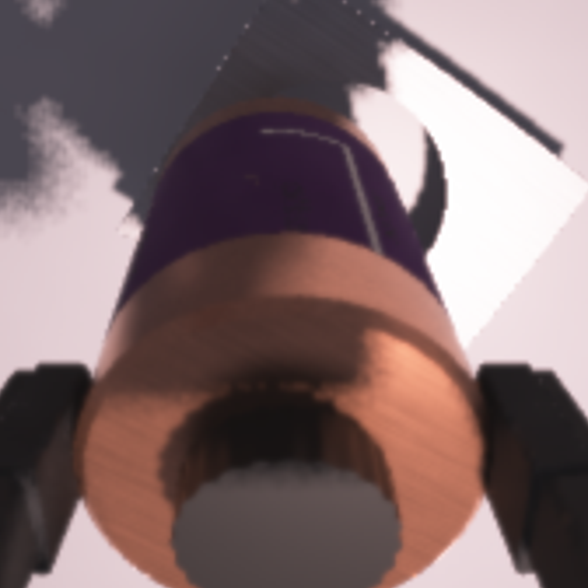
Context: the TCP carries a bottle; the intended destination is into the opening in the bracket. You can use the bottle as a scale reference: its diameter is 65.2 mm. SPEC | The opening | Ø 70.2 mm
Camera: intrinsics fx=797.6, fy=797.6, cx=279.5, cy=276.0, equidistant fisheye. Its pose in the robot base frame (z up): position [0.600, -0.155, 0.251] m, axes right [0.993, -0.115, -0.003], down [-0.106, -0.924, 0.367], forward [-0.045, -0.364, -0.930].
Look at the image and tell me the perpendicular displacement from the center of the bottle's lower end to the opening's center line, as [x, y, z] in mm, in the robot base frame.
[15.9, -3.4, 0.0]
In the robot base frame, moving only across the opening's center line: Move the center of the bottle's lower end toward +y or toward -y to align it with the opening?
-y
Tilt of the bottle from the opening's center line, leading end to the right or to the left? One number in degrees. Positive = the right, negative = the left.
-1
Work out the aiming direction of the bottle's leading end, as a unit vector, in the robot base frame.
[-0.01, 0.10, -1.00]
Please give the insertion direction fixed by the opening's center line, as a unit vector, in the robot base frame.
[0.00, 0.00, -1.00]
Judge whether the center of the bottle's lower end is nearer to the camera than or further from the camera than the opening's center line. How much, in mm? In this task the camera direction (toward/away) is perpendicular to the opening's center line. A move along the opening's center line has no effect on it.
Nearer, 3.1 mm
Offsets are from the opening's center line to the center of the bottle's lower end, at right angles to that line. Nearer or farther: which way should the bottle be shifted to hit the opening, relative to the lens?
Farther
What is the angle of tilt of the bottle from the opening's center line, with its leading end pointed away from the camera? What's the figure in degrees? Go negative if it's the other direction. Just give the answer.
-5
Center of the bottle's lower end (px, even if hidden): (275, 211)
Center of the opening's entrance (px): (331, 198)
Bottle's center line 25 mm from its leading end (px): (276, 250)
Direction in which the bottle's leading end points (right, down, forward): [-0.02, -0.45, 0.89]
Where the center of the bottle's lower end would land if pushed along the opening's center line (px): (276, 193)
